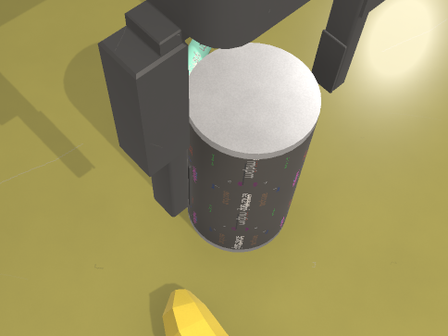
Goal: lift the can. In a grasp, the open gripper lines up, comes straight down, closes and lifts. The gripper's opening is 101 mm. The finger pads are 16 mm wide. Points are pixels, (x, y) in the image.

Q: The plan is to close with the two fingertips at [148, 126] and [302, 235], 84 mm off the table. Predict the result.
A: It slips out as the fingers close.
